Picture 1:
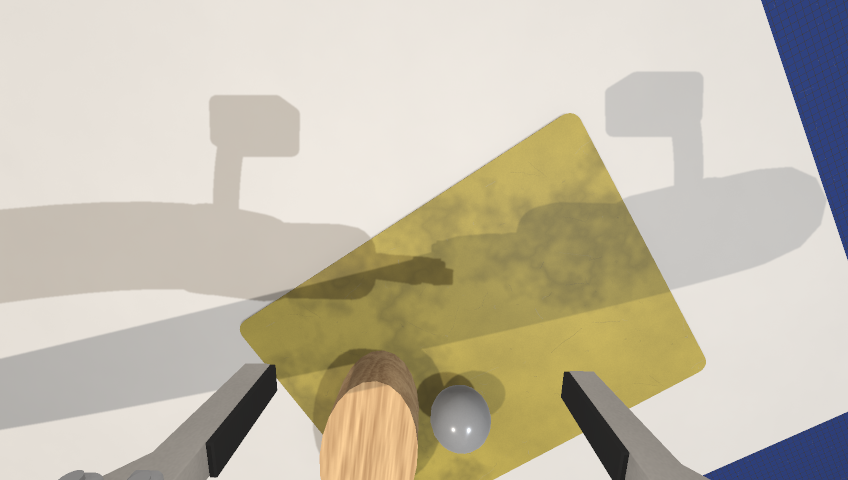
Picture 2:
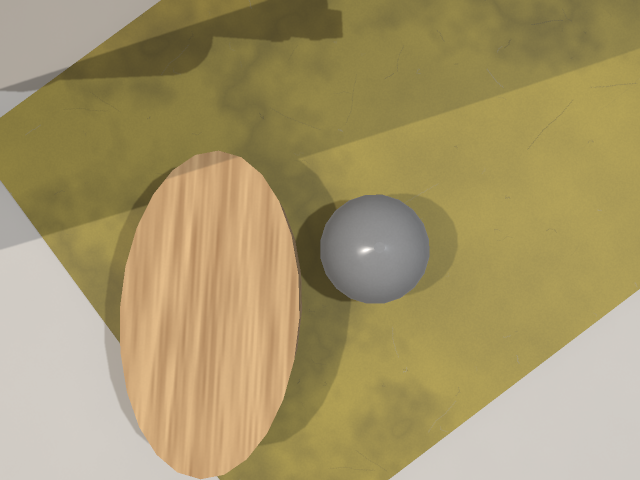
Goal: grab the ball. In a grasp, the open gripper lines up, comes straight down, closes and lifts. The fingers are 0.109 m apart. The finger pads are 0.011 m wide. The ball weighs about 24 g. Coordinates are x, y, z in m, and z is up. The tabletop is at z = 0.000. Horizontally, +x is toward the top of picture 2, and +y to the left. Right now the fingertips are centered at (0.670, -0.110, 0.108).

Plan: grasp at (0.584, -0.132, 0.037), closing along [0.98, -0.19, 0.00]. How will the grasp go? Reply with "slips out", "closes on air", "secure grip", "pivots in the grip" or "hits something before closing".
slips out
